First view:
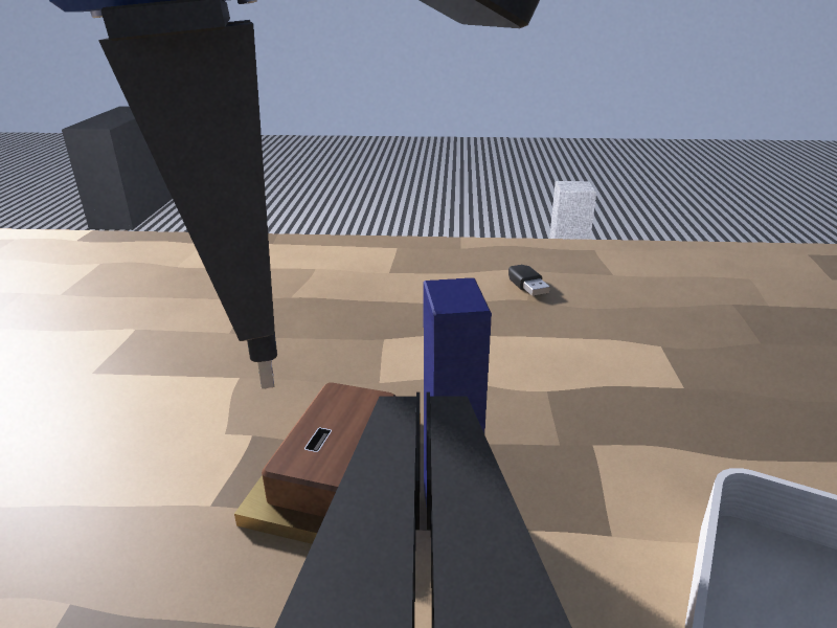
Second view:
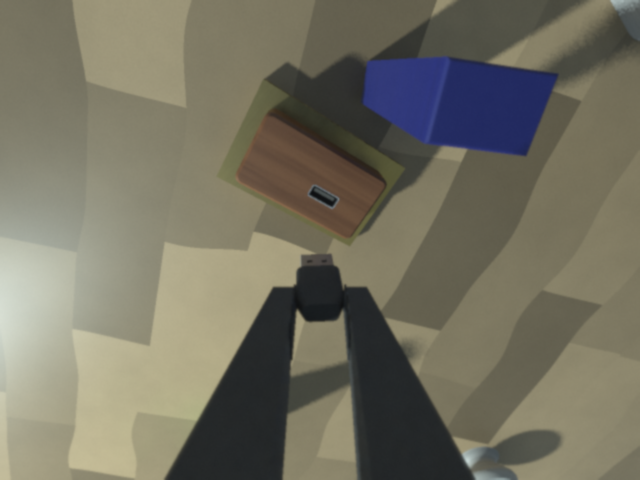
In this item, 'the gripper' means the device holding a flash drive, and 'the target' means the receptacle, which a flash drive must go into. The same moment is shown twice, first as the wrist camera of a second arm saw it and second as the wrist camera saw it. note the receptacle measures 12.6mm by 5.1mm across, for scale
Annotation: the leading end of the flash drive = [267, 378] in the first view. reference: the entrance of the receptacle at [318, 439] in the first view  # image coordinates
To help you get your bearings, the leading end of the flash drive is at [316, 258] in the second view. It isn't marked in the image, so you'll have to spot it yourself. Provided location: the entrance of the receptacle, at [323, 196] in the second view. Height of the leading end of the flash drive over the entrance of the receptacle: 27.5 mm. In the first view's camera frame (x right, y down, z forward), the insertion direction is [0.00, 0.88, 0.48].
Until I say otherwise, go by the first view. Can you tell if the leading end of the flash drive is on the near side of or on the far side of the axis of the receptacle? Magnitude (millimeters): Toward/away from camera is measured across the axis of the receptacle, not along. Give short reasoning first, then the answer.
The first view: tip at [267, 378], receptacle at [318, 439]
The second view: tip at [316, 258], receptacle at [323, 196]
Let g be the gap along the axis, d the offset away from the first view's camera, and s the offset to the right in the first view
s ≈ -15.3 mm
In the first view it looks 23.4 mm out along the axis: 0.77 g + 0.64 d + 0.03 s = 23.4
In the second view it looks -6.5 mm across the axis (right is positive): -0.99 d + 0.16 s = -6.5
Solving: g = 27.6 mm, d = 4.1 mm
Final answer: 4.1 mm to the far side

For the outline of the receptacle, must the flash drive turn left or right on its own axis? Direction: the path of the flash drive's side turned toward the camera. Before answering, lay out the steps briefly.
Across its tip, its midline runs from [260, 379] to [273, 378]
Matched to the receptacle, that would run from [261, 377] to [273, 379]
So it's rolled about 31° right
Final answer: Left

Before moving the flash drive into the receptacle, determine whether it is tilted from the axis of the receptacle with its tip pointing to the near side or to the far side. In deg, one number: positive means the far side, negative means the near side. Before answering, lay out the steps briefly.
Tip at [267, 378]
10 mm back along its center line: [264, 355]
If it were straight, that would be at [263, 355]
The difference has a component of 0.2 px to the near side
At about 1.51 px/mm, that's 0.2 / 1.51 = 0.1 mm
Its rear end leans asin(0.1 / 10) = 1° that way, so its tip points to the far side
Final answer: 1

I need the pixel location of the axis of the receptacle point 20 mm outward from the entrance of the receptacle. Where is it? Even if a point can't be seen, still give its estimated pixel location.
[313, 396]

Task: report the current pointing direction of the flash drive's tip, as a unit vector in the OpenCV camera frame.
[0.00, 0.87, 0.49]

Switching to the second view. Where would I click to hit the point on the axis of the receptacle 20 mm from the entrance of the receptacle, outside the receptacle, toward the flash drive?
[326, 214]

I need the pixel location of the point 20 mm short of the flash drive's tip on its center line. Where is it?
[319, 288]

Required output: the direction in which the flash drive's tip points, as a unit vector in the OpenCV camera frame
[-0.06, -0.45, 0.89]

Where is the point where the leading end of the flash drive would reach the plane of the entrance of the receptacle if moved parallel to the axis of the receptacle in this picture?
[314, 228]

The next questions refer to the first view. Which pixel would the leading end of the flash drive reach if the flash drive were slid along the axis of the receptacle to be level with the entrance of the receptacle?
[276, 439]
